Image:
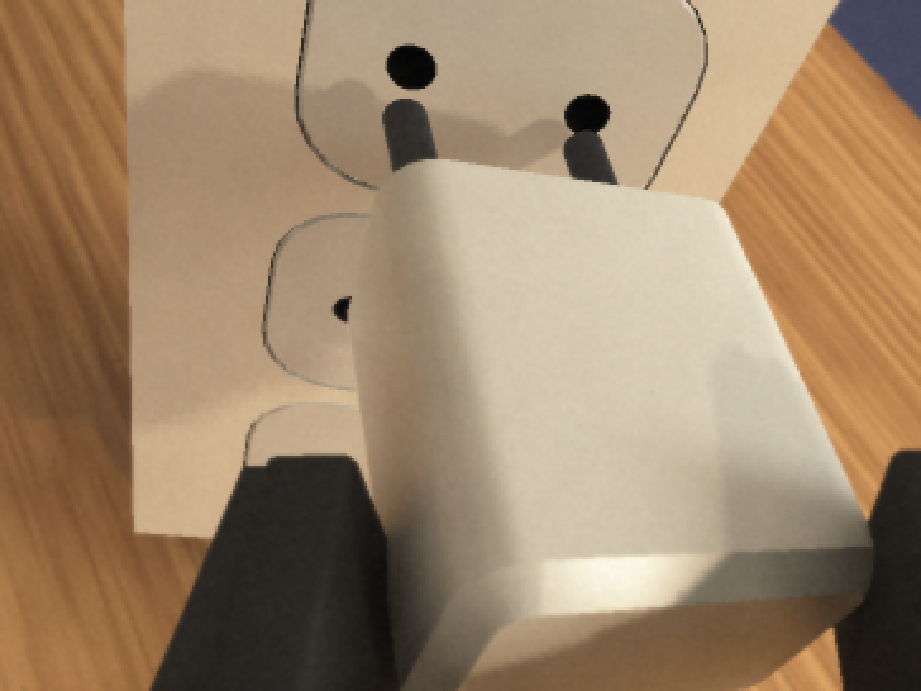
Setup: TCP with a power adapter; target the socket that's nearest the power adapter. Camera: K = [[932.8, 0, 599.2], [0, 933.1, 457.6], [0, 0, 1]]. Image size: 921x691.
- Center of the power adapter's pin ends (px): [496, 130]
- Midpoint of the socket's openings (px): [502, 92]
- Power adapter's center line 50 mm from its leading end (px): [624, 563]
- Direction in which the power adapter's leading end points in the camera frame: [-0.25, -0.82, 0.51]
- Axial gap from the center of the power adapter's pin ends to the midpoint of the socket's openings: 5.2 mm
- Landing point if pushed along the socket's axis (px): [494, 100]
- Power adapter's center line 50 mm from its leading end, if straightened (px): [535, 562]
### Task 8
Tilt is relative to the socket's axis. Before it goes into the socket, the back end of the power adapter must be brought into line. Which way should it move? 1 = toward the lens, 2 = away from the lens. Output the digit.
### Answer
1
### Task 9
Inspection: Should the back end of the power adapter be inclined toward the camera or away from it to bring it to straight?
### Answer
The back end should be inclined 3° toward the camera.
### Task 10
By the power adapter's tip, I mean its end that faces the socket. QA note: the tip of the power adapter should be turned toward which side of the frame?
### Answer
Right
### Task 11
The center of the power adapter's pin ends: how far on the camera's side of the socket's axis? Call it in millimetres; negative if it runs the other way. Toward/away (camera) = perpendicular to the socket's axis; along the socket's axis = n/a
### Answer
-0.8
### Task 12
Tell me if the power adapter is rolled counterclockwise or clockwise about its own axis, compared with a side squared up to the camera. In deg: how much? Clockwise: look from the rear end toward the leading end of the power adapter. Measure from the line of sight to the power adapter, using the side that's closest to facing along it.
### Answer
Clockwise, 30°
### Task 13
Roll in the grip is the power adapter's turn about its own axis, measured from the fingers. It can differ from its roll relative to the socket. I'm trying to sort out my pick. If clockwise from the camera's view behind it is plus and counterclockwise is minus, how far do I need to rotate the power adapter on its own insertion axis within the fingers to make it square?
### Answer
-24°
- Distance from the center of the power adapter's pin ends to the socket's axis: 1.3 mm
